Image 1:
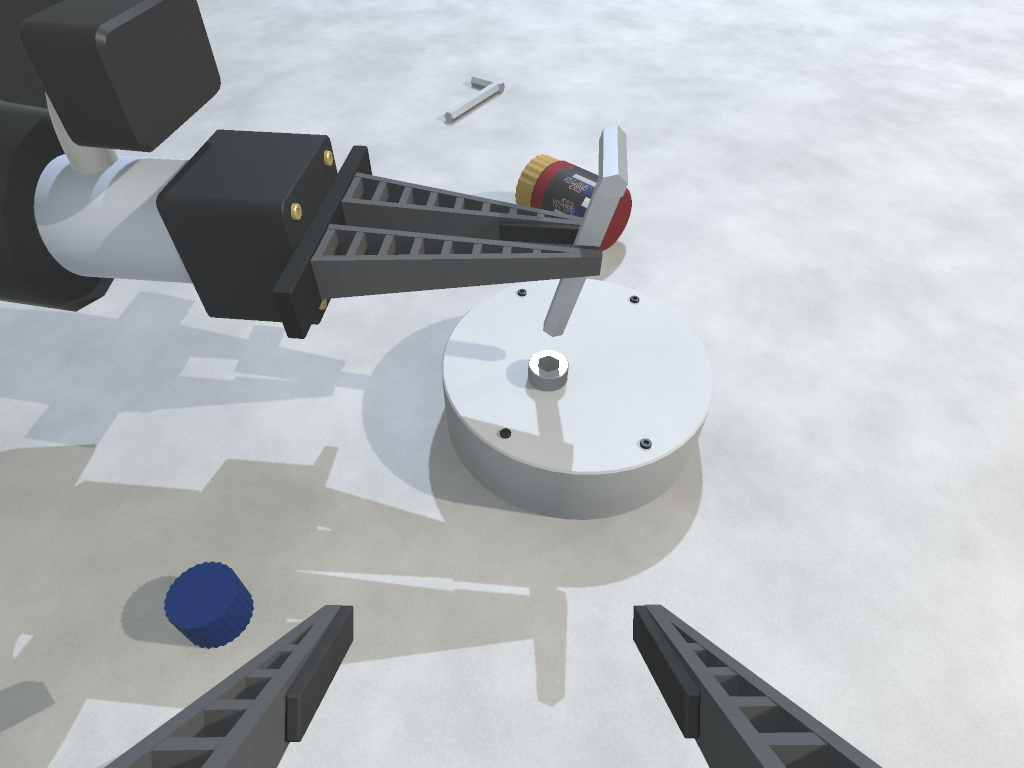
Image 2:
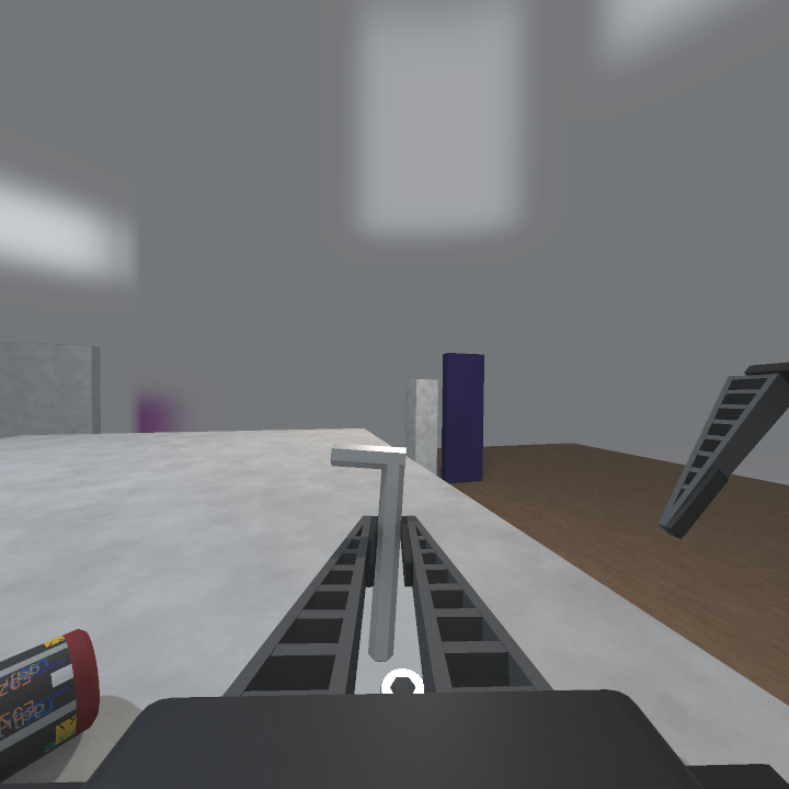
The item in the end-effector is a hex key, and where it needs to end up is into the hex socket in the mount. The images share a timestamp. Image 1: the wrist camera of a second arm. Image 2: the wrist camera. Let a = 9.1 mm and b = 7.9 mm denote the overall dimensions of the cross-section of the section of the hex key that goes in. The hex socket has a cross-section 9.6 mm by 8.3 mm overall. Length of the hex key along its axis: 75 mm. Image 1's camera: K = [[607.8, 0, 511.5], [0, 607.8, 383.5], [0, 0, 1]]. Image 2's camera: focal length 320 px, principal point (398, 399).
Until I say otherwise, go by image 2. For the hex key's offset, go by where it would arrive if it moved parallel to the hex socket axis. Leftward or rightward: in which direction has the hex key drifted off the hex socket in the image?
Leftward
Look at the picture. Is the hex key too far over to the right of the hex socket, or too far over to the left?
left
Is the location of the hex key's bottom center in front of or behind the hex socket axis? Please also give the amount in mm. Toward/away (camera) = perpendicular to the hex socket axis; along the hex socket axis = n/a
0 mm
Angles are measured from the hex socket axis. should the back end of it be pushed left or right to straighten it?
left
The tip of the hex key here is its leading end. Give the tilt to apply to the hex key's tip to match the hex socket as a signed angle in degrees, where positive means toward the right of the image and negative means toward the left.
+3°
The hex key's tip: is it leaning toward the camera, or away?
toward
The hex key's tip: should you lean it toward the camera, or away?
away
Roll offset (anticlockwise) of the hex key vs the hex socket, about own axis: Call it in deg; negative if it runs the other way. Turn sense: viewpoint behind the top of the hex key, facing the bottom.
0
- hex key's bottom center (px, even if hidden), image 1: (552, 329)
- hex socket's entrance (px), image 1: (548, 363)
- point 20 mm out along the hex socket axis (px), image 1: (551, 326)
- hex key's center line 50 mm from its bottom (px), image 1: (592, 230)
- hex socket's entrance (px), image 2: (402, 687)
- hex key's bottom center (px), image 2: (380, 655)
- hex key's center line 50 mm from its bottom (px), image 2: (390, 510)
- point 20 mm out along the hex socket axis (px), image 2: (403, 632)
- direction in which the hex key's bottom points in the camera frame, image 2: [-0.07, 0.98, -0.19]
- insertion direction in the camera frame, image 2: [-0.01, 1.00, 0.02]
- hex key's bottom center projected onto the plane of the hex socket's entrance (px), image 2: (380, 686)
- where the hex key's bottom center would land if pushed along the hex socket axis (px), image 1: (551, 349)
